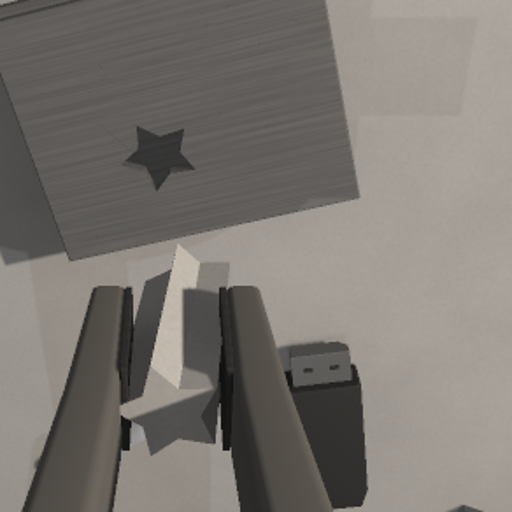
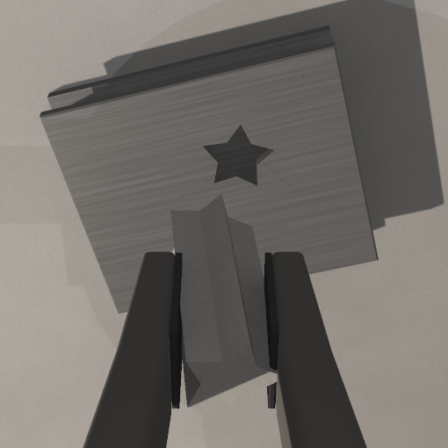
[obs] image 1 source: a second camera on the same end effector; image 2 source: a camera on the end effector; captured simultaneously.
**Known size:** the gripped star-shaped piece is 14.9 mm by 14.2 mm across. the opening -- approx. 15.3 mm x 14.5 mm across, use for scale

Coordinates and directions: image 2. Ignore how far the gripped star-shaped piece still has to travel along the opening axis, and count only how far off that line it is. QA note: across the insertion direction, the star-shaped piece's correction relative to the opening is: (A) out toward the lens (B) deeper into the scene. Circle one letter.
B

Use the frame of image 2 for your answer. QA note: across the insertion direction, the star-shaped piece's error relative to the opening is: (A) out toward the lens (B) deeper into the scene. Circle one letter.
A

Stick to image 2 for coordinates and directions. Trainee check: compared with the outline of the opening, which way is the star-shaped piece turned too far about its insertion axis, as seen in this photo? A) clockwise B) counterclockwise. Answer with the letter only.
A

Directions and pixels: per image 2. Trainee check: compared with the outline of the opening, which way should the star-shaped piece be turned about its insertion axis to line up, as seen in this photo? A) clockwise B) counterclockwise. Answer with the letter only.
B

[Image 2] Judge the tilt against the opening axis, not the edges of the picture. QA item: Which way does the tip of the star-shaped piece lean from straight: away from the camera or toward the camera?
The tip leans 5° toward the camera.

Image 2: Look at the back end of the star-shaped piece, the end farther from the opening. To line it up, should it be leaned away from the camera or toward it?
Toward it

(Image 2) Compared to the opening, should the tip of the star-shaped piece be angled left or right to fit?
Right.

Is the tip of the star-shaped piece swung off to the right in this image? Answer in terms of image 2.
No.

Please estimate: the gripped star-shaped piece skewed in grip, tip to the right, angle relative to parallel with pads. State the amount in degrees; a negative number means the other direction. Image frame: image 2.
-6
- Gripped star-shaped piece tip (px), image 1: (191, 283)
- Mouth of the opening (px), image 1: (158, 156)
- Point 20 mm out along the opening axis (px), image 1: (157, 205)
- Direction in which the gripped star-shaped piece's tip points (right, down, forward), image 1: [0.11, -0.43, 0.90]
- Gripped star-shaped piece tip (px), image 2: (207, 229)
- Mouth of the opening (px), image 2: (237, 158)
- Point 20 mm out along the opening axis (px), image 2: (239, 207)
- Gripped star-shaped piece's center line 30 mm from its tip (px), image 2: (227, 354)
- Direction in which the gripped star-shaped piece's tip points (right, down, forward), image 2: [-0.11, -0.57, 0.82]
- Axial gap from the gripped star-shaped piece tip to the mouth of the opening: 36.6 mm
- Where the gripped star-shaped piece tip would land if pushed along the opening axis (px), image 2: (209, 134)
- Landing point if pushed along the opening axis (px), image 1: (188, 181)

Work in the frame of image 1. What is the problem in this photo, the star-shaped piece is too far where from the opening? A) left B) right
B

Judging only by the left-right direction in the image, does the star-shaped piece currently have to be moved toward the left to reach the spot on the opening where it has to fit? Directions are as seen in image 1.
Yes
